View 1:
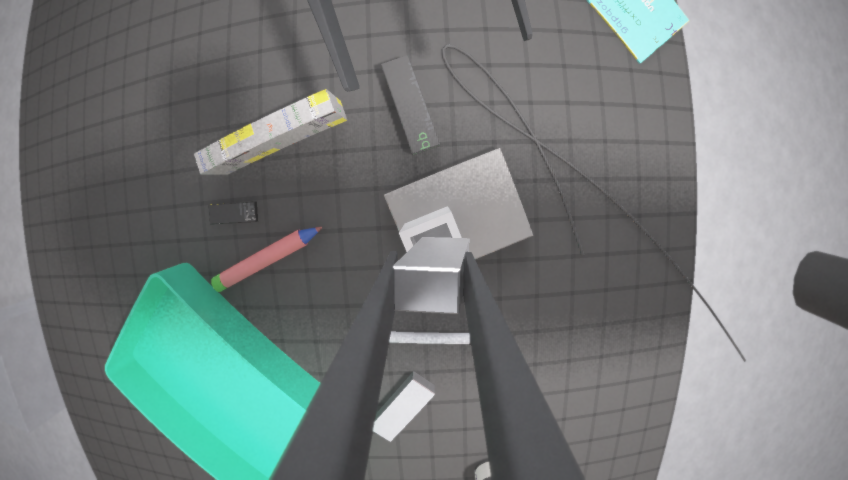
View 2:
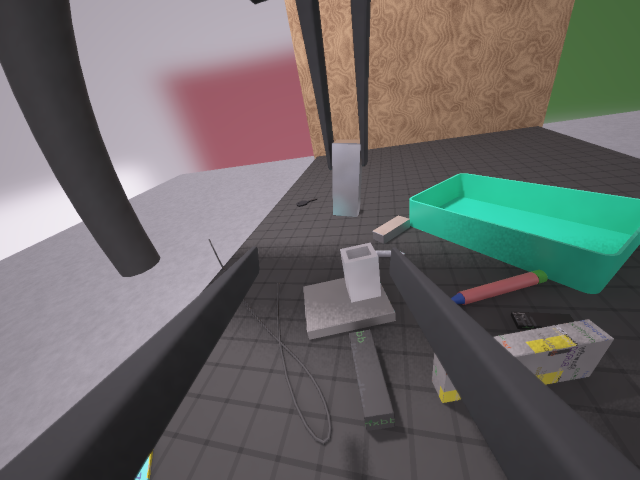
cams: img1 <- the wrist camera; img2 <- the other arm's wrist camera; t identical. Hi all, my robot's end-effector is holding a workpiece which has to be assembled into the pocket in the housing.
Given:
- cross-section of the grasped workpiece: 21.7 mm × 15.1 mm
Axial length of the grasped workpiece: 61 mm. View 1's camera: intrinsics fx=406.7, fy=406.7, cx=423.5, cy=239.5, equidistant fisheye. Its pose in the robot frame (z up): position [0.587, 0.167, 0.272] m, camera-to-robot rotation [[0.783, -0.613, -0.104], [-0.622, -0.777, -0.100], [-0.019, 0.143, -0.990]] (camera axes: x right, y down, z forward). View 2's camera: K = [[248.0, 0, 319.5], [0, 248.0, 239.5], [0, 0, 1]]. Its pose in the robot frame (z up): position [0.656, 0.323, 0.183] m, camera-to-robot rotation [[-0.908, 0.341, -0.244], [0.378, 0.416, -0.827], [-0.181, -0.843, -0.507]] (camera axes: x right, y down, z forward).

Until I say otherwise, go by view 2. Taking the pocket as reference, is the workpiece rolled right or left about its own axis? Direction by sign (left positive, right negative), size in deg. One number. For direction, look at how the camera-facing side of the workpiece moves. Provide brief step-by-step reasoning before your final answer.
Across its tip, its midline runs from [335, 212] to [357, 214]
Matched to the pocket, that would run from [335, 214] to [357, 212]
So it's rolled about 23° left
So: 23
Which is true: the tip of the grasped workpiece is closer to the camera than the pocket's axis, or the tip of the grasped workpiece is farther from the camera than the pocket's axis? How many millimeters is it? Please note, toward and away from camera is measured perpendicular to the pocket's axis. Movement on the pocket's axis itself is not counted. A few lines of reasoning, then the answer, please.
Tip at [346, 213], pocket at [358, 252]
Gap along the axis ≈ 45.1 mm
Pushed straight in, it lands at [352, 253]
Its miss has a component of 0.4 px closer to the camera
Scale that way ≈ 0.57 px/mm
Offset = 0.4 / 0.57 = 0.7 mm
So: Closer, 0.7 mm
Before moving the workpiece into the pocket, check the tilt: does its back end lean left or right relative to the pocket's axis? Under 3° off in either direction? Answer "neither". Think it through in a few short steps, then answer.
Tip at [346, 213]
50 mm back along its center line: [347, 156]
If it were straight, that would be at [338, 157]
The difference has a component of 8.9 px right
At about 1.26 px/mm, that's 8.9 / 1.26 = 7.1 mm
Its back end leans asin(7.1 / 50) = 8° that way, so its tip points left
So: Right
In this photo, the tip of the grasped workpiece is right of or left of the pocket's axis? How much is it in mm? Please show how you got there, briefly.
Tip at [346, 213], pocket at [358, 252]
Gap along the axis ≈ 45.1 mm
Pushed straight in, it lands at [352, 253]
Its miss has a component of 5.9 px left
Scale that way ≈ 1.01 px/mm
Offset = 5.9 / 1.01 = 5.8 mm
So: Left, 5.8 mm
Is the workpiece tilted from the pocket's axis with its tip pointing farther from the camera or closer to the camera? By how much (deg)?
0°
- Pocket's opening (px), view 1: [433, 243]
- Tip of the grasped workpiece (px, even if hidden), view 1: [445, 253]
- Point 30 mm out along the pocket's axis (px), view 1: [433, 252]
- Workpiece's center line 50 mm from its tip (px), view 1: [430, 281]
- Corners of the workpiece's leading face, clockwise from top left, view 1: [424, 238], [467, 239], [467, 268], [424, 266]
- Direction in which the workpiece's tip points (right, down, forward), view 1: [0.16, -0.16, 0.97]
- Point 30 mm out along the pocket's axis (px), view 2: [354, 226]
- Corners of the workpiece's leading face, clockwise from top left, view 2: [337, 208], [359, 210], [356, 217], [333, 215]
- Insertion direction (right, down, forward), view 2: [0.18, 0.84, 0.51]
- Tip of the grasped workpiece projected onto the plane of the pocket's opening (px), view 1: [443, 239]
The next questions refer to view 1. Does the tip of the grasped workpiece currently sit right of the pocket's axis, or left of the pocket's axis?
Right
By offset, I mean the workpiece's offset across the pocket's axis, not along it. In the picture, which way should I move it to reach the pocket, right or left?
left
